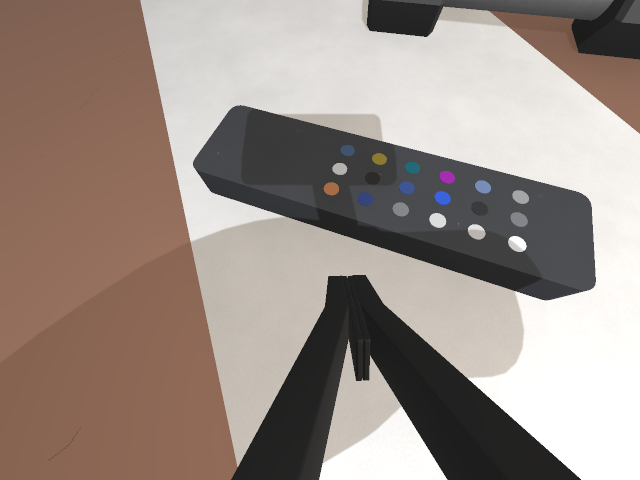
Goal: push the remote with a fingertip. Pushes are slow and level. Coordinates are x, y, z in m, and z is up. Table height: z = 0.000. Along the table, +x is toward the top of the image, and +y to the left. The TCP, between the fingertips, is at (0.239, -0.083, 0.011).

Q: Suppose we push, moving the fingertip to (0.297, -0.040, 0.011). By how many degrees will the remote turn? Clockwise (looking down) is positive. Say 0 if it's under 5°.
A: 10

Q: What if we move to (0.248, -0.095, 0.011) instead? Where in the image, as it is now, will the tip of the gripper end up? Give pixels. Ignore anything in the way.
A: (374, 270)
